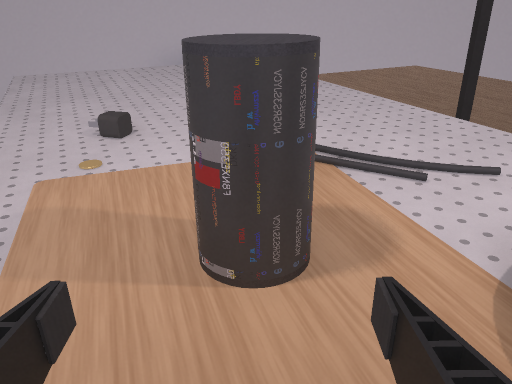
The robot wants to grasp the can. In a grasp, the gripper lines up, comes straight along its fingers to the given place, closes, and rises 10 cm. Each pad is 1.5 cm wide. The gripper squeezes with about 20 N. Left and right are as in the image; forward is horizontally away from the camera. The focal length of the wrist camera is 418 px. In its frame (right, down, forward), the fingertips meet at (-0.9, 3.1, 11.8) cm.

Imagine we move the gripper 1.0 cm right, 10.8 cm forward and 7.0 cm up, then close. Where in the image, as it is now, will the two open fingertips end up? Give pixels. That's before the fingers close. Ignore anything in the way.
(160, 19) and (349, 16)

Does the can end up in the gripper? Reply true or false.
false
